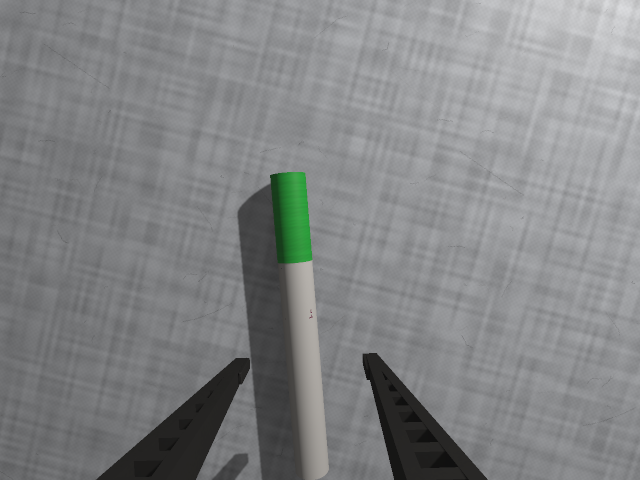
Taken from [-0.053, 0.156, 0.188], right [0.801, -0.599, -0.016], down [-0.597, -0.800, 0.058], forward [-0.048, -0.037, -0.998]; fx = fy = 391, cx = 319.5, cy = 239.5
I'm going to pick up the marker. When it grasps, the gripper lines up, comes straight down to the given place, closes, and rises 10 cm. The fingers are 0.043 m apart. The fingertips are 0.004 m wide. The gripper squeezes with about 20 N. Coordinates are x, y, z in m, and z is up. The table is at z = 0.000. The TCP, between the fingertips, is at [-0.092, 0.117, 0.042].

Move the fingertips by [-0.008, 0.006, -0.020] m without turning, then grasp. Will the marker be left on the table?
Yes.

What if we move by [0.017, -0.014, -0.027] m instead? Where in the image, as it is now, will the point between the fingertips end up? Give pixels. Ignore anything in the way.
[358, 341]

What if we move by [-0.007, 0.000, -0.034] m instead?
[297, 342]

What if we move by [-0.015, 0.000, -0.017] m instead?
[279, 367]

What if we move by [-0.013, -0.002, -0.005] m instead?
[282, 379]
